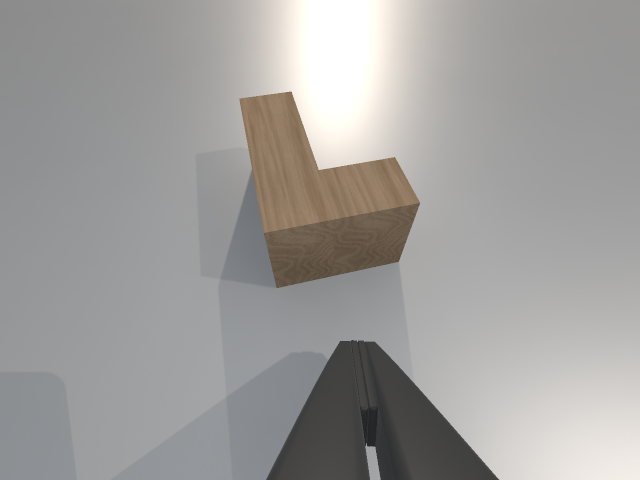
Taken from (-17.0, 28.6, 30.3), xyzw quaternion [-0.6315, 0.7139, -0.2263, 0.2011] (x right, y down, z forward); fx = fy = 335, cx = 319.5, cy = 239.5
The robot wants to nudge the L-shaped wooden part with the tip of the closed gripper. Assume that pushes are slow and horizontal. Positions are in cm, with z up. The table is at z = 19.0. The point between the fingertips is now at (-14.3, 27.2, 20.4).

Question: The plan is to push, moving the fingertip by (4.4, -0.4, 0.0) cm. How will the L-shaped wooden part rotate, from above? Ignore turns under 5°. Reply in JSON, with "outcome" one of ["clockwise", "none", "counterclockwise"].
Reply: {"outcome": "counterclockwise"}

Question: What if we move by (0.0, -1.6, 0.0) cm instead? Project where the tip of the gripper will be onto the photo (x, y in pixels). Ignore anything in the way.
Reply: (410, 348)
